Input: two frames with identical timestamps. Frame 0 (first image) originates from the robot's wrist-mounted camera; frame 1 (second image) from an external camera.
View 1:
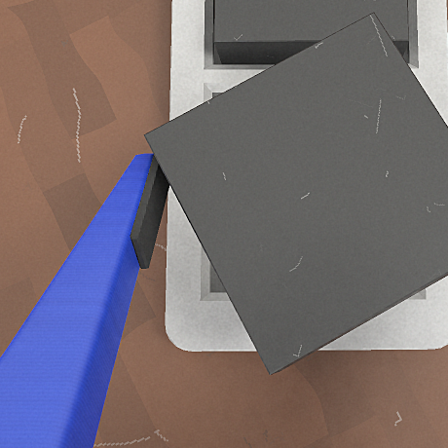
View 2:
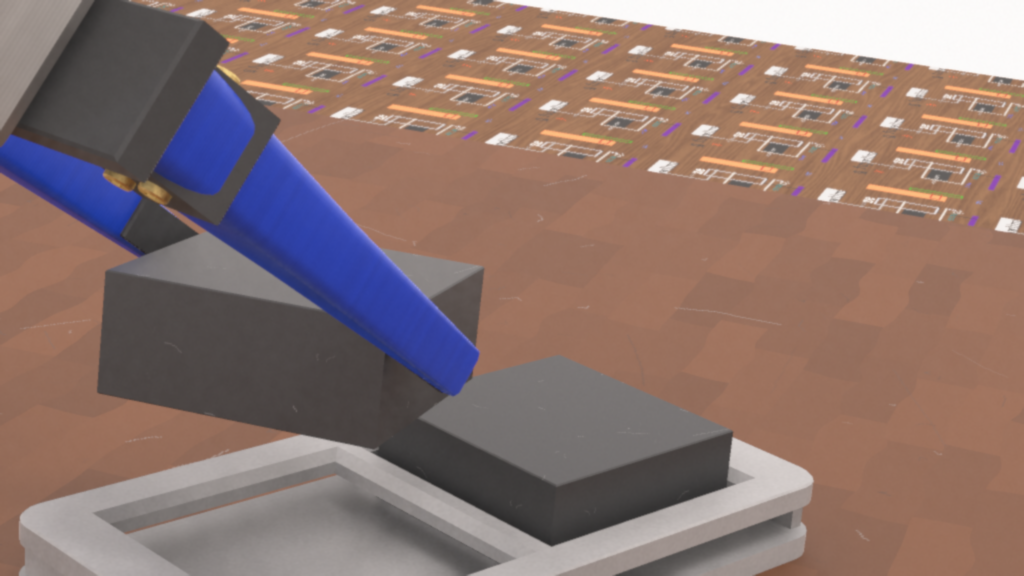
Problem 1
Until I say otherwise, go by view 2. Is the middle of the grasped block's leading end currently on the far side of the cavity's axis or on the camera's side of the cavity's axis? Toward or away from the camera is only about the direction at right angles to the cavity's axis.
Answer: Camera's side
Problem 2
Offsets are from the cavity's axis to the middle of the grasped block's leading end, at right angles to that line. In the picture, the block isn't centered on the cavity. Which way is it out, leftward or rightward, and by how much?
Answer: Leftward, 5 mm
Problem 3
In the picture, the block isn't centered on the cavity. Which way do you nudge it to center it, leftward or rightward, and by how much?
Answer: Rightward, 5 mm
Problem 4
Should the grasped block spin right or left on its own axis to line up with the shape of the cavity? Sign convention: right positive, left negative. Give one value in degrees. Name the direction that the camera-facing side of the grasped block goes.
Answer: -29
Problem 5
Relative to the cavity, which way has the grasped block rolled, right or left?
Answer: Right
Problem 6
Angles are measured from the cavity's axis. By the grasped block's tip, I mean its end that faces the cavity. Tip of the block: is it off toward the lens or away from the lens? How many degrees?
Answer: Toward the lens, 5°
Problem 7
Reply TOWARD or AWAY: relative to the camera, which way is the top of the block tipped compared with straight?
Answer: AWAY
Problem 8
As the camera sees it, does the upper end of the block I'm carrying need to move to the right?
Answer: No
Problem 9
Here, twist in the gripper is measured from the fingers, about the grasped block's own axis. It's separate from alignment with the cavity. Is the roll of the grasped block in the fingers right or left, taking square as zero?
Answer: Right
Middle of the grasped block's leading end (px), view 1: (326, 207)
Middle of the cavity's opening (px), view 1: (312, 188)
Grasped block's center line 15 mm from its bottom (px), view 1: (325, 190)
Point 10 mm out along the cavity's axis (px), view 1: (312, 182)
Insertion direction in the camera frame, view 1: [-0.01, 0.14, 0.99]
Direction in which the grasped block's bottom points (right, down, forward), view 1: [0.04, 0.22, 0.97]
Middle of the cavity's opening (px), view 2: (314, 532)
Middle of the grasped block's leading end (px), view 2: (292, 386)
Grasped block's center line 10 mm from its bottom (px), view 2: (297, 329)
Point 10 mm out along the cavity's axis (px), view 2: (317, 480)
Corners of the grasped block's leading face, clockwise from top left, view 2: (96, 393), (222, 331), (472, 380), (375, 450)
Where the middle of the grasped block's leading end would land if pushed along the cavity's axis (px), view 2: (283, 549)
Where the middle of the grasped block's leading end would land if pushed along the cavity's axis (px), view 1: (322, 223)
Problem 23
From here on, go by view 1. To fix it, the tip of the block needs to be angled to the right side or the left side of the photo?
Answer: It needs to be angled to the left side.
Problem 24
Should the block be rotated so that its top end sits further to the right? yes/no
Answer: yes
